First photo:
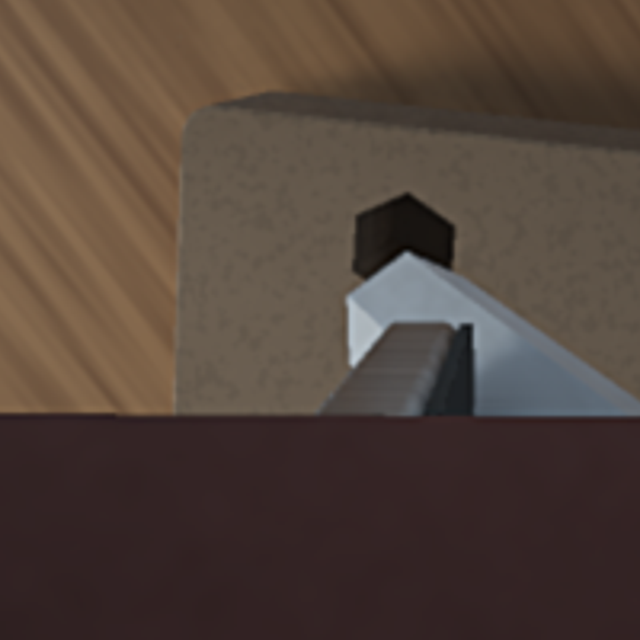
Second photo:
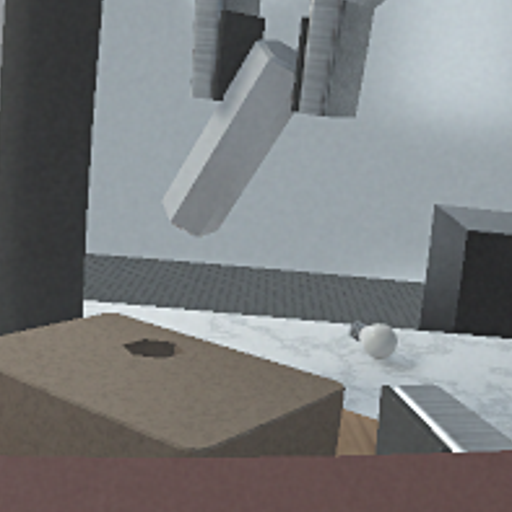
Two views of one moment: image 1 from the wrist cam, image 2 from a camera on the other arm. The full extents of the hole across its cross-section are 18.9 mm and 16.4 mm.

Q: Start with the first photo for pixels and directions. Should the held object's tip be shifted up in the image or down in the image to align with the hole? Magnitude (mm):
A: Down, 0.2 mm
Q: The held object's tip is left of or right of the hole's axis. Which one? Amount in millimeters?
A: Right, 8.9 mm
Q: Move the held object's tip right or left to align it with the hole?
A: Left
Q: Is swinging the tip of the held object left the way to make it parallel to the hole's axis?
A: No
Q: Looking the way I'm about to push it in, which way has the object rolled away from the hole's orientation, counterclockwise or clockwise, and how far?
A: Counterclockwise, 6°.
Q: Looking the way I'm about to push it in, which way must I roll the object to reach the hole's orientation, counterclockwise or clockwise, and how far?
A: Clockwise, 6°.
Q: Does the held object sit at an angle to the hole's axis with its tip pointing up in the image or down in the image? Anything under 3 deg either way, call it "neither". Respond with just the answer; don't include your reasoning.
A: Up
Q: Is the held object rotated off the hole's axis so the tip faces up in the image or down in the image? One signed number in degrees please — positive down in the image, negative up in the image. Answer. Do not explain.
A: -5
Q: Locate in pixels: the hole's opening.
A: (403,249)
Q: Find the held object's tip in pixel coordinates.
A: (405,317)
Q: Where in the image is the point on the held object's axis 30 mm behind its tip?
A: (510,409)
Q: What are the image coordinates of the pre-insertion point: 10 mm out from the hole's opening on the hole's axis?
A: (389,263)
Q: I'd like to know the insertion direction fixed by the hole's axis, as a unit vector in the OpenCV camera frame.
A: [0.06, -0.19, 0.98]
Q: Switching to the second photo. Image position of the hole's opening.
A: (153,348)
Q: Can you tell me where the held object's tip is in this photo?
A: (187,218)
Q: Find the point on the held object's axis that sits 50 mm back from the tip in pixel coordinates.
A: (277,75)
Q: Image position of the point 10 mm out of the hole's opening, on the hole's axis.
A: (155,316)
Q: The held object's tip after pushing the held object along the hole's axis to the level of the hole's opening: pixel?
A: (178,355)
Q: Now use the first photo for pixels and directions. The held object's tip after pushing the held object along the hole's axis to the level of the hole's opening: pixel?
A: (458,248)
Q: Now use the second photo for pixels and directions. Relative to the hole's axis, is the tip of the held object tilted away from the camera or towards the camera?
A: Away
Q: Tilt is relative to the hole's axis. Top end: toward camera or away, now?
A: toward
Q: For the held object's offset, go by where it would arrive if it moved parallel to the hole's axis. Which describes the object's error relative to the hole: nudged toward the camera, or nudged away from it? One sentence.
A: It's nudged toward the camera.
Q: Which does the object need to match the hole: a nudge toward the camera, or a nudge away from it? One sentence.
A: It needs a nudge away from the camera.
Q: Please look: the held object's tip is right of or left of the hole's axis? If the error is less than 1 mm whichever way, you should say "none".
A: Right
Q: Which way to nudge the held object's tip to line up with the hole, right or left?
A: Left
